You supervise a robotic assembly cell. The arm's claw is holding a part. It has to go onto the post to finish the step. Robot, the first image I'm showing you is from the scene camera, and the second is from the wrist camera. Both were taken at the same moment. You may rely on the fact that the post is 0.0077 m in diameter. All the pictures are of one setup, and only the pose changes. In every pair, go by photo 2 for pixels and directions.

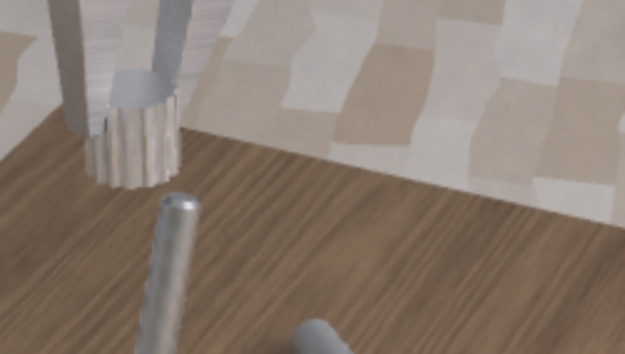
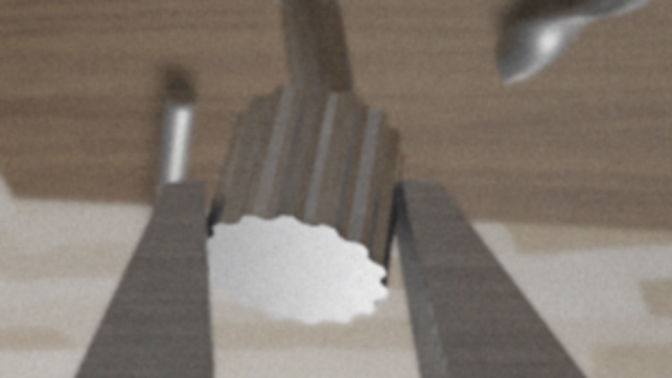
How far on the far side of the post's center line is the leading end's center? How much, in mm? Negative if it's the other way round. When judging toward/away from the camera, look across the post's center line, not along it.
-10
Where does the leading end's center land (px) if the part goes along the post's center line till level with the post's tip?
x=314, y=118
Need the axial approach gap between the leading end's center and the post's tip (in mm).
3

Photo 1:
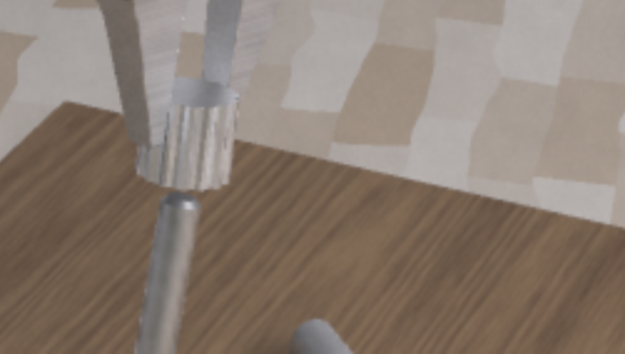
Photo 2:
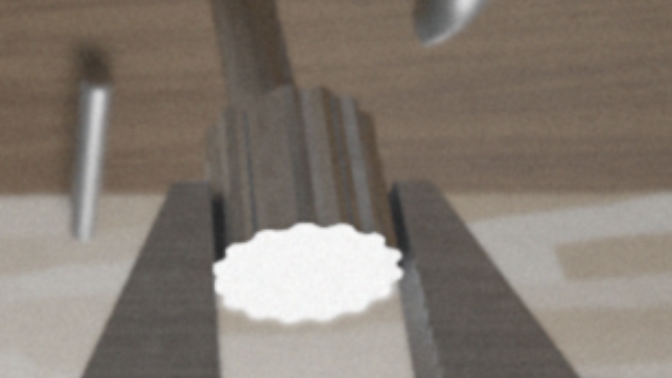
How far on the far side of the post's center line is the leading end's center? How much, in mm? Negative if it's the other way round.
-1
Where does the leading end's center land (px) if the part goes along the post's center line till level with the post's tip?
x=283, y=112
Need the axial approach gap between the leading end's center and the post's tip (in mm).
4

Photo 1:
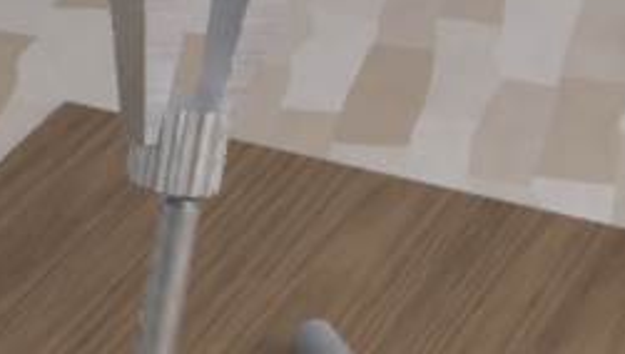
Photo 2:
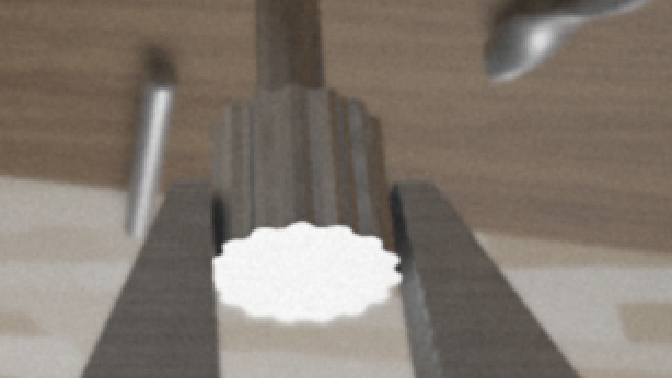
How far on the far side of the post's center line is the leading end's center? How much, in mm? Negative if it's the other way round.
-2
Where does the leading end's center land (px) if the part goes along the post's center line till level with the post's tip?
x=295, y=123
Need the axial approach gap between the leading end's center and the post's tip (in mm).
2

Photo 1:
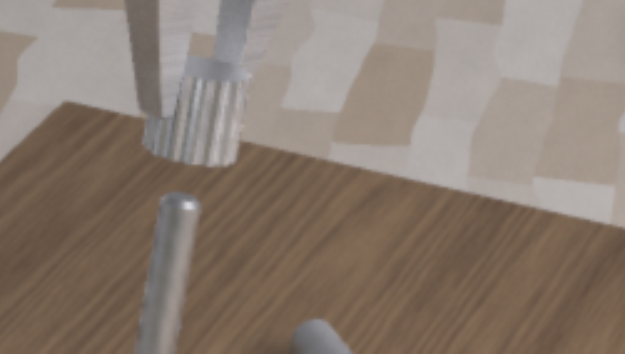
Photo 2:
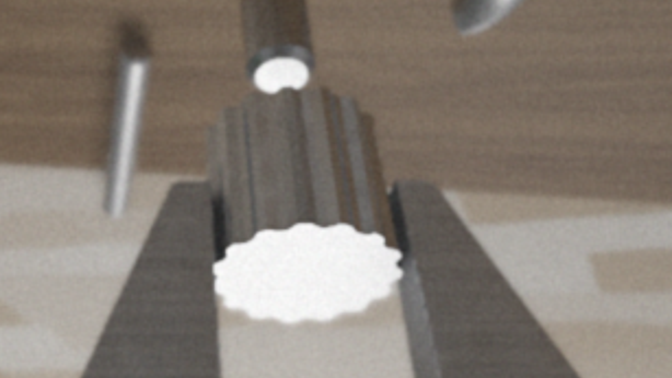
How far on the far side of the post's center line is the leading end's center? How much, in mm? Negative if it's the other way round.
0
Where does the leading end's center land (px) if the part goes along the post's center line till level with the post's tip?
x=281, y=76
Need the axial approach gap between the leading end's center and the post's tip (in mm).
9

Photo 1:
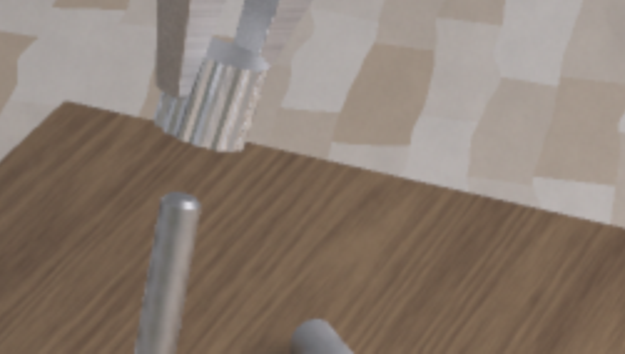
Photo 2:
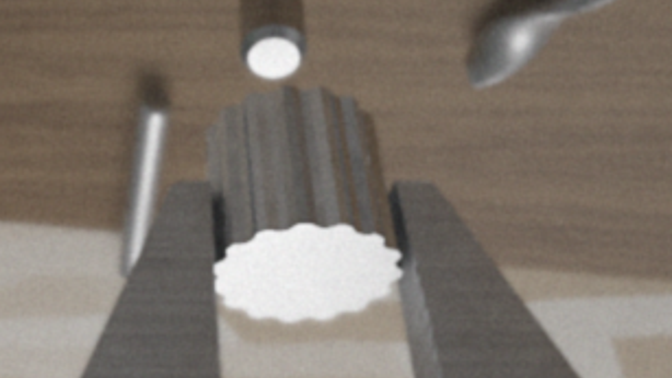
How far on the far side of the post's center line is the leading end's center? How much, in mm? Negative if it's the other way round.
1
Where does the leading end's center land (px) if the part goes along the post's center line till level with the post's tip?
x=284, y=61
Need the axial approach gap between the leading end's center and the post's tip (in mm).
12
